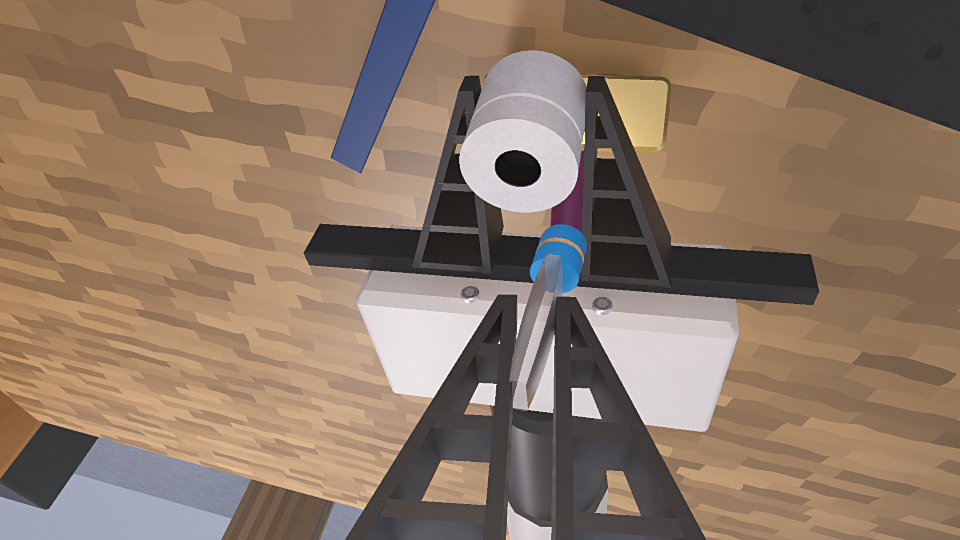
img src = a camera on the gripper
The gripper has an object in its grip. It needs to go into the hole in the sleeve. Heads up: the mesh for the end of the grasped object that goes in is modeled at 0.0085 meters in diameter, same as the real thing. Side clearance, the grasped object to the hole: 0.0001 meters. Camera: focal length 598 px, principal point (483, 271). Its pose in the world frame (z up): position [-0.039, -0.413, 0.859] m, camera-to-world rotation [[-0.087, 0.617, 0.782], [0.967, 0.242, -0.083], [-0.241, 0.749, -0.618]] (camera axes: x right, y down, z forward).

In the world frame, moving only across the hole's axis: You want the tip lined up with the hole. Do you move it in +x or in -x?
-x
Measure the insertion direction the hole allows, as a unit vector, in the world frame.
[0.00, -0.04, -1.00]
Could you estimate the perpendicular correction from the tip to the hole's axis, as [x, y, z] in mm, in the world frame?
[-3.6, -11.2, 0.5]
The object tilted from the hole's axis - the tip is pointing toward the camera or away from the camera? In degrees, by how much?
Away, 4°
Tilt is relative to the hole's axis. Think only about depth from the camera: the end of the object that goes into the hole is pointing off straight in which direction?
Away from the camera
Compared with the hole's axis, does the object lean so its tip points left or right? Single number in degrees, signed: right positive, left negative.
+5
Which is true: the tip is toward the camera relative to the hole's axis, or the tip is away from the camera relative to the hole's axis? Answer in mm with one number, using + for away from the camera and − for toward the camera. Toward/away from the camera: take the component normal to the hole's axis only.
+3.8
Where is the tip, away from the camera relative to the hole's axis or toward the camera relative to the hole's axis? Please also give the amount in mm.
Away, 3.8 mm
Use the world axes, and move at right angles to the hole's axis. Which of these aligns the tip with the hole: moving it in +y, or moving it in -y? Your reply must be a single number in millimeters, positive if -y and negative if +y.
+11.2
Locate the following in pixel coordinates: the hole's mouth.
(517, 169)
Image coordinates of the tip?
(564, 241)
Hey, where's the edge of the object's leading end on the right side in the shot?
(585, 247)
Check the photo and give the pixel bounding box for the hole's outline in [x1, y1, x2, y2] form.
[495, 150, 540, 186]
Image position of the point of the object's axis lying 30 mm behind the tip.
(525, 373)
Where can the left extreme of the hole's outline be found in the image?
(495, 164)
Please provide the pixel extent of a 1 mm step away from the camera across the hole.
4.0
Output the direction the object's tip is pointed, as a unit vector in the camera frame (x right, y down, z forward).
[0.28, -0.69, 0.67]
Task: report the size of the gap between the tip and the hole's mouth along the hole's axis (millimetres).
12.6 mm
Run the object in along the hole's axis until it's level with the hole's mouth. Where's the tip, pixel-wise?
(571, 194)
